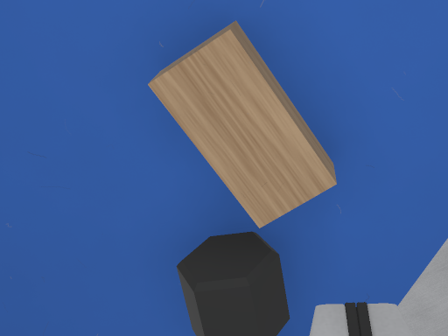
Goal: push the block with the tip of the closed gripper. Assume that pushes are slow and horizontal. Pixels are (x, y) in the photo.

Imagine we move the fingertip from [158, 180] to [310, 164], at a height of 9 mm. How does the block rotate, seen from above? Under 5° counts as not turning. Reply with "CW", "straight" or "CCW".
CCW
